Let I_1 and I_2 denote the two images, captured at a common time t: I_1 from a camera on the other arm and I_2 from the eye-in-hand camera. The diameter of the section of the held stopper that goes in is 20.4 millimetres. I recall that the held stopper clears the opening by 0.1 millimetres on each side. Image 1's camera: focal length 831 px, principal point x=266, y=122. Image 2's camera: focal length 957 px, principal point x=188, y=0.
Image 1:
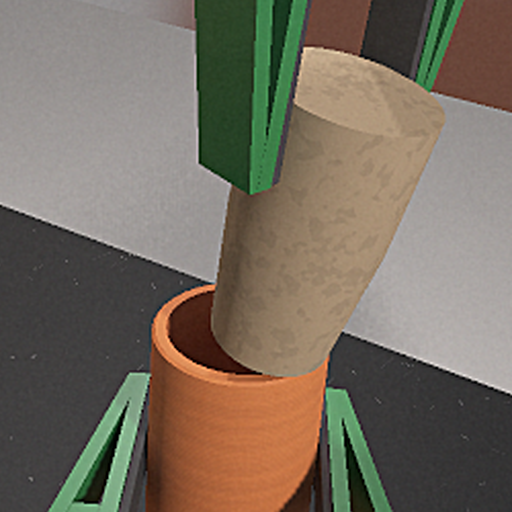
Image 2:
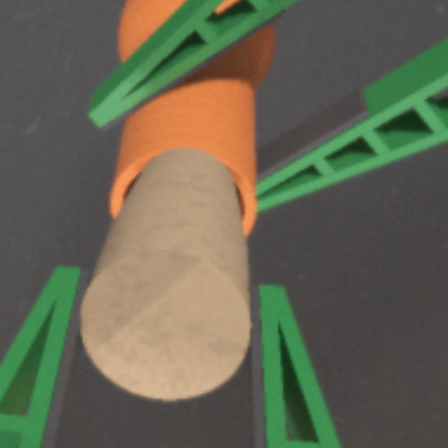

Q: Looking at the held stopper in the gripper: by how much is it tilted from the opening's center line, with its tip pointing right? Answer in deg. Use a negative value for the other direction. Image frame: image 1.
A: -11
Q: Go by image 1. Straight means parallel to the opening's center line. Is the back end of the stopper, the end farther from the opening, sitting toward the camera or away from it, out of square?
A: Toward the camera
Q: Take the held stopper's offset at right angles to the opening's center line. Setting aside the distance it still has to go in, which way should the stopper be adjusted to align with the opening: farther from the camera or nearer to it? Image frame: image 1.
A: Farther
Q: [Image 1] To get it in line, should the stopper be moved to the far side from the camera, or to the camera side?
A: To the far side from the camera, 3.6 mm.
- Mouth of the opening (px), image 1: x=242, y=327
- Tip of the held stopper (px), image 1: x=270, y=331
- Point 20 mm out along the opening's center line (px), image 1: x=252, y=194
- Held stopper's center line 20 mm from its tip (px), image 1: x=313, y=207
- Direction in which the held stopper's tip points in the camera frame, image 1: [-0.26, 0.86, 0.43]
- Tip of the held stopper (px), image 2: x=186, y=193
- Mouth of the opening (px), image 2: x=183, y=209
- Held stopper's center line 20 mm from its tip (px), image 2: x=175, y=258
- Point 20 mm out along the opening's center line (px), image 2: x=176, y=298
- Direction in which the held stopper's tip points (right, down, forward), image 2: [0.07, -0.27, 0.96]
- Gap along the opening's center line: 2.2 mm
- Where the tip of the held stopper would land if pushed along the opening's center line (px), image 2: x=186, y=184
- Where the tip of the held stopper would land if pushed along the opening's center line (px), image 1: x=268, y=345
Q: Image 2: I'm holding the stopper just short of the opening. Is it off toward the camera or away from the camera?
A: It's off toward the camera.
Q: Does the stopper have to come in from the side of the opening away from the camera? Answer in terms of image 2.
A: No
